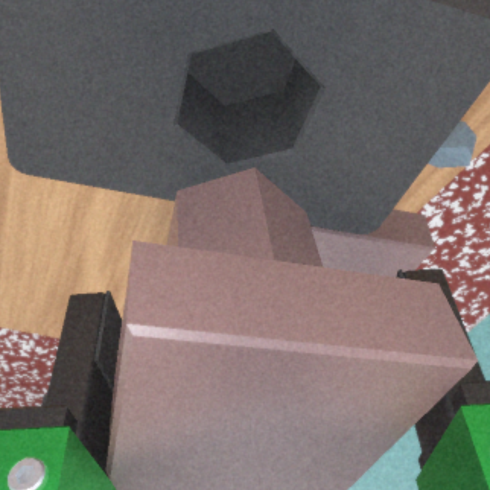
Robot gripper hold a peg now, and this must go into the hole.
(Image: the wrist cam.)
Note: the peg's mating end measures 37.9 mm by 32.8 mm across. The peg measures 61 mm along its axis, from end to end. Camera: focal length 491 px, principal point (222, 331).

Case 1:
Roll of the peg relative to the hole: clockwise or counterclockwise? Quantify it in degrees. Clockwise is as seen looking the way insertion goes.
counterclockwise, 1 deg
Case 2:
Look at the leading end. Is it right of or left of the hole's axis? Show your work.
Leading end at (233, 229), hole at (246, 108)
Gap along the axis ≈ 28.4 mm
Pushed straight in, it lands at (230, 156)
Its miss has a component of 19.1 px left
Scale that way ≈ 3.63 px/mm
Offset = 19.1 / 3.63 = 5.3 mm
Answer: left
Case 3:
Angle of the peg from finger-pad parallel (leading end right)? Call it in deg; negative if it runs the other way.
-4
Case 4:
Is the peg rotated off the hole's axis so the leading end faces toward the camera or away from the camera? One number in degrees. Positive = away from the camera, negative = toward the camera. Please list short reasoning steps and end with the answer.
Leading end at (233, 229)
50 mm back along its center line: (255, 391)
If it were straight, that would be at (241, 410)
The difference has a component of 15.5 px toward the camera
At about 2.01 px/mm, that's 15.5 / 2.01 = 7.7 mm
Its back end leans asin(7.7 / 50) = 9° that way, so its leading end points away from the camera
Answer: 9
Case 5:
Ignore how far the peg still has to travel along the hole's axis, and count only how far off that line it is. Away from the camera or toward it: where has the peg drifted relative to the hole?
Away from it
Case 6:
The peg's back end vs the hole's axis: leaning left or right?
right
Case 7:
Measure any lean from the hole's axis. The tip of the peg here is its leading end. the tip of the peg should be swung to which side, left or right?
right
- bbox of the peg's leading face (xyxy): [171, 172, 297, 277]
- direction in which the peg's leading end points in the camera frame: [-0.07, -0.76, 0.65]
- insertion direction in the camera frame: [-0.02, -0.85, 0.52]
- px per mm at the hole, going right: 3.8
